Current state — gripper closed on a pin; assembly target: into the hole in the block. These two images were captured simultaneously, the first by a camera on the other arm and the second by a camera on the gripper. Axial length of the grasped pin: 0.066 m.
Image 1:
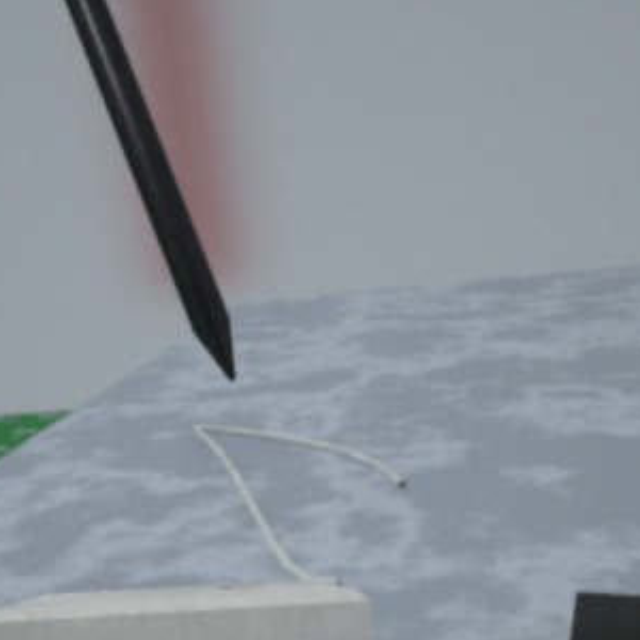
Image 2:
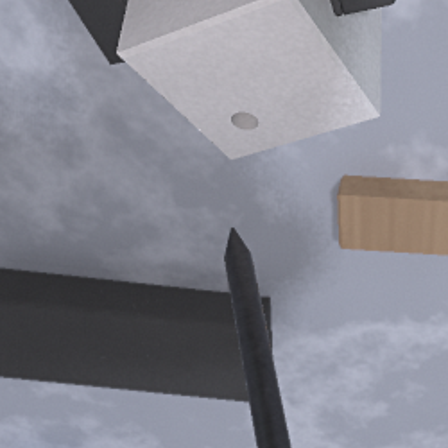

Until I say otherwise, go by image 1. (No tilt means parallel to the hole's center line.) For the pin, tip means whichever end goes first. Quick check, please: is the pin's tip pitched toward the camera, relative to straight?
No
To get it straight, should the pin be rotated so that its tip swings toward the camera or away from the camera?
Toward the camera
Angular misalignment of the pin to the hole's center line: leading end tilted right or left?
right
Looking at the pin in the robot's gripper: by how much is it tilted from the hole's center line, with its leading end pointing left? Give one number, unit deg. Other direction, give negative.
-19
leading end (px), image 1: [233, 380]
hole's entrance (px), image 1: [241, 586]
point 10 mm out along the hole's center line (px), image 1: [236, 466]
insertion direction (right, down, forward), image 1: [0.05, 0.99, -0.17]
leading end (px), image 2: [232, 228]
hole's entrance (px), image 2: [244, 121]
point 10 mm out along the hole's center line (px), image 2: [237, 180]
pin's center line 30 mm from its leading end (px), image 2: [270, 428]
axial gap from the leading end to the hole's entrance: 17.4 mm
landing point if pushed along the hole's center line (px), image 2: [245, 121]
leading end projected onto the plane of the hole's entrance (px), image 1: [241, 586]
